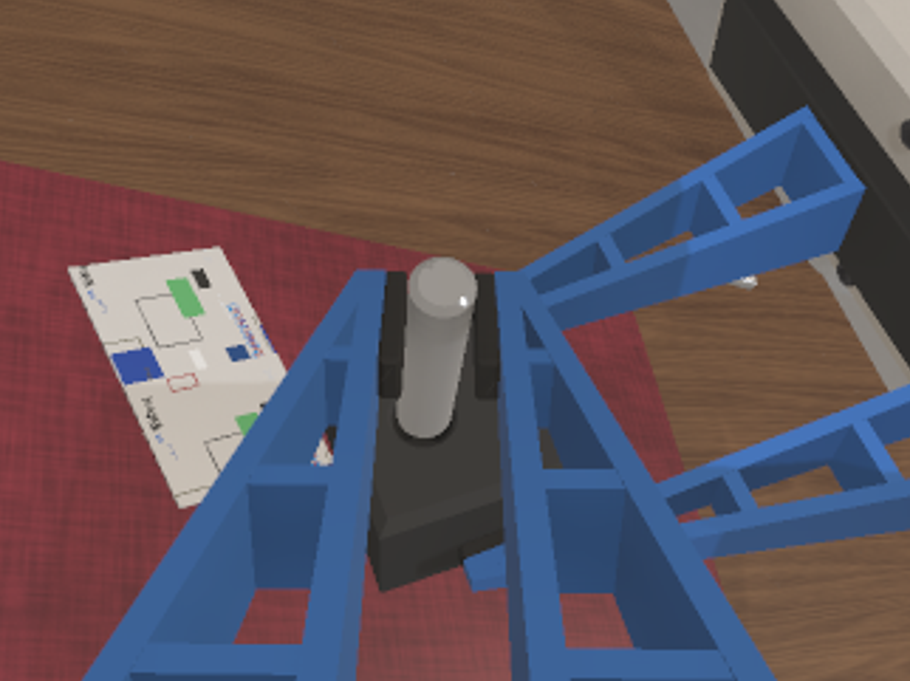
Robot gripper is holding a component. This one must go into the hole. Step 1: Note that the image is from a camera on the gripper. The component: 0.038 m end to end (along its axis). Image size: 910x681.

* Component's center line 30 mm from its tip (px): [438, 315]
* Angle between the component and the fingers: 56 degrees
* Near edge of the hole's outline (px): [421, 443]
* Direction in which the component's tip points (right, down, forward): [-0.08, 0.46, 0.88]
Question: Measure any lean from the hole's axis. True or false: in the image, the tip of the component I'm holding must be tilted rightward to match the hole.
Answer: True
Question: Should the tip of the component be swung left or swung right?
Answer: It should be swung right.
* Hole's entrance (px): [422, 416]
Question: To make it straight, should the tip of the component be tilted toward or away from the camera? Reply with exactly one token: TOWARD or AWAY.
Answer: TOWARD
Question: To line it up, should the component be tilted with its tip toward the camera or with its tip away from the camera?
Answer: Tilt it 7° with its tip toward the camera.
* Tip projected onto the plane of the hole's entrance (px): [422, 441]
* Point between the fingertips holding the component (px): [440, 289]
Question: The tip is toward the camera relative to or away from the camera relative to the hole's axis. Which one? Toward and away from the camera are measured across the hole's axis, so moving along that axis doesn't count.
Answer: Toward
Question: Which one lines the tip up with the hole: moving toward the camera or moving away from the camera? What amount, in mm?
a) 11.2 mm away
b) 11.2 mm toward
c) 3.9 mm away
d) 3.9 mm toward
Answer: c
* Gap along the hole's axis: 7.8 mm
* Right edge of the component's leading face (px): [443, 415]
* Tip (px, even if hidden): [423, 414]
